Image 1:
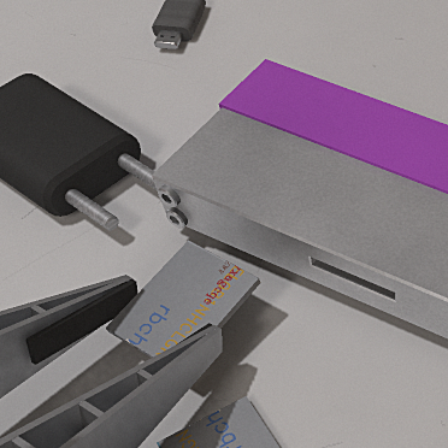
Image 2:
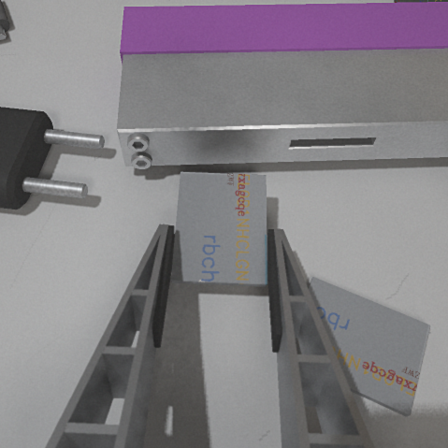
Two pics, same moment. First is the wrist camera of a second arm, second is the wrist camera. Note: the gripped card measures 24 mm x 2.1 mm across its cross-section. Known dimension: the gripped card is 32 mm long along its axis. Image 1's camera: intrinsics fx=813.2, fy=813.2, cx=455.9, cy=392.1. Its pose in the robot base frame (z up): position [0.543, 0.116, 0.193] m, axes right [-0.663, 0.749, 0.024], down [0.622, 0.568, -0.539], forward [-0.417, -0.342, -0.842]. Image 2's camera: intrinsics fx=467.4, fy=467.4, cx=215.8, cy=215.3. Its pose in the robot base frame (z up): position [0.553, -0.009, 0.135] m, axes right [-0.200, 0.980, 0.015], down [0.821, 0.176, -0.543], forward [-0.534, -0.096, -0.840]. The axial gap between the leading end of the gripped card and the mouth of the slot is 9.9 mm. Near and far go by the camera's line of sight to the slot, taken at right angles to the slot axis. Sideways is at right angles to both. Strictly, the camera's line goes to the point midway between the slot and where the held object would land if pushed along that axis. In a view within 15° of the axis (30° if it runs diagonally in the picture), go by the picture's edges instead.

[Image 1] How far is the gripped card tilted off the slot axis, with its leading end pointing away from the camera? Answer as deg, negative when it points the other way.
-8

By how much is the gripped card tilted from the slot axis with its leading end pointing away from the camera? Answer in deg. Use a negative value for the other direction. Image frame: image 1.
-8

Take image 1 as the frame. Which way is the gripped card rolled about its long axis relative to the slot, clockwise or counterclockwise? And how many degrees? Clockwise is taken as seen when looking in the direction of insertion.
1° counterclockwise
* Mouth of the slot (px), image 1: (351, 279)
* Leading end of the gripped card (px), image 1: (224, 260)
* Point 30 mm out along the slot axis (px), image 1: (287, 363)
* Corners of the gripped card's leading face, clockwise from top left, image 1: (188, 239), (259, 277), (261, 282), (191, 244)
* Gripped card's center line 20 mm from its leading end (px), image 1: (174, 316)
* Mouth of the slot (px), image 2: (333, 143)
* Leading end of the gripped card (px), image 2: (223, 174)
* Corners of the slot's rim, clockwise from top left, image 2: (291, 140), (376, 138), (373, 145), (289, 148)
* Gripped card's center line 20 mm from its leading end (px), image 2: (220, 240)
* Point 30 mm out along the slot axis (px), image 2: (354, 230)
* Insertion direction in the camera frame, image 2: [-0.05, -0.84, 0.54]
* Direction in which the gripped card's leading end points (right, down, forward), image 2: [0.04, -0.89, 0.45]
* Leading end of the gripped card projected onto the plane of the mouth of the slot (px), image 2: (221, 148)
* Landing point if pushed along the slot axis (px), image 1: (246, 236)

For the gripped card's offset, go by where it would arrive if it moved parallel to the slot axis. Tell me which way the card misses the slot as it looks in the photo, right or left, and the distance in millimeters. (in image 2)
Left, 32.3 millimeters

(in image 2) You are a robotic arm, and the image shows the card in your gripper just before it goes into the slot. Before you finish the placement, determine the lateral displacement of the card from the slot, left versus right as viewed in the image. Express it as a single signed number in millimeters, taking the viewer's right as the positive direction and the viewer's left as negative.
-32.3 mm
